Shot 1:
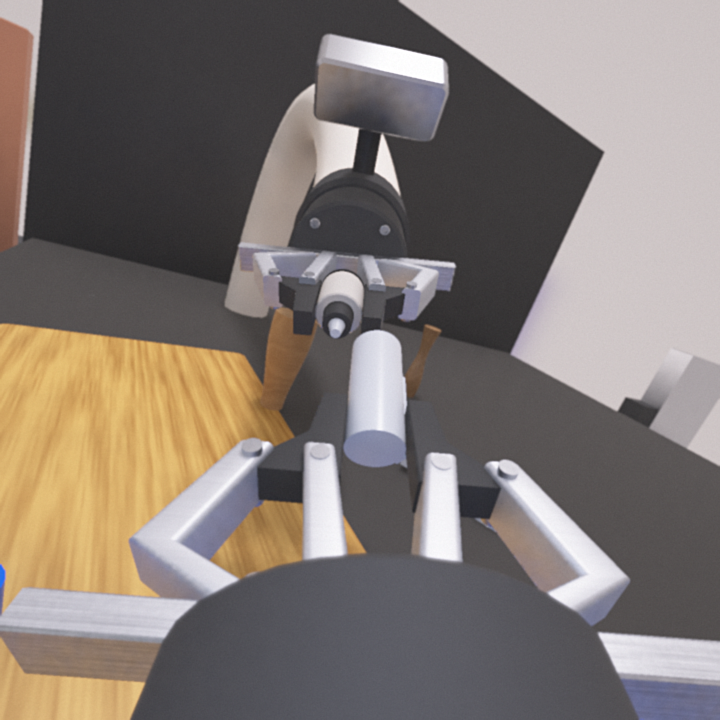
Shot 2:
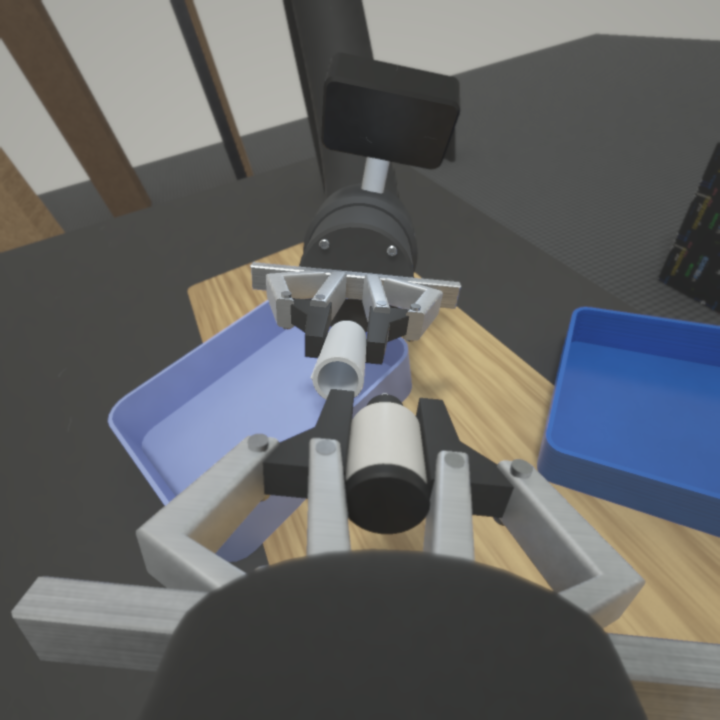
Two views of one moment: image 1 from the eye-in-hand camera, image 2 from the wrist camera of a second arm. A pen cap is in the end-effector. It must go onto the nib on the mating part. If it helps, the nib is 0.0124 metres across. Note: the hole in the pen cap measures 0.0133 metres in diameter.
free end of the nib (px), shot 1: (335, 333)
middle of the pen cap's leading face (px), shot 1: (376, 349)
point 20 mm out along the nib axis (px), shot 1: (330, 364)
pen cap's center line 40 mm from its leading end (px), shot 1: (374, 443)
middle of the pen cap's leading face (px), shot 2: (338, 380)
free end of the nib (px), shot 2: (384, 398)
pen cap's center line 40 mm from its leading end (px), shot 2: (346, 341)
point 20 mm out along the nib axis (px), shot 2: (384, 365)
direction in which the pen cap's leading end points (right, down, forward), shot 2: [-0.04, 0.36, -0.93]
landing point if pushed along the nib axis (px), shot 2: (335, 394)
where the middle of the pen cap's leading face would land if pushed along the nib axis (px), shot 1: (376, 337)

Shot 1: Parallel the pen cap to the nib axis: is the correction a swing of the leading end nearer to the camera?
no

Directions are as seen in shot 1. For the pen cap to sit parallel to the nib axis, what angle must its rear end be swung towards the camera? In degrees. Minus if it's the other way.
8

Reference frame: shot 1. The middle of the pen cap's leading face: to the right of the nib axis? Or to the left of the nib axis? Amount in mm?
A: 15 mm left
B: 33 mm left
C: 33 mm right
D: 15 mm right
D

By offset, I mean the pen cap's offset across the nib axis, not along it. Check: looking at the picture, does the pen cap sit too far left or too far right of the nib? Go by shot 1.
Too far right

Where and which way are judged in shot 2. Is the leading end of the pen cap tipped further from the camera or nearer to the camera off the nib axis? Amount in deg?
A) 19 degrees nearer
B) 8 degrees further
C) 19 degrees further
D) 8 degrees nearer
D

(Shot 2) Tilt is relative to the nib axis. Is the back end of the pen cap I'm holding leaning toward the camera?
No.

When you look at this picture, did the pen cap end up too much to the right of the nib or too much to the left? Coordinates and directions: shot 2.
left

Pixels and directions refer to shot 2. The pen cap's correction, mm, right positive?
15 mm
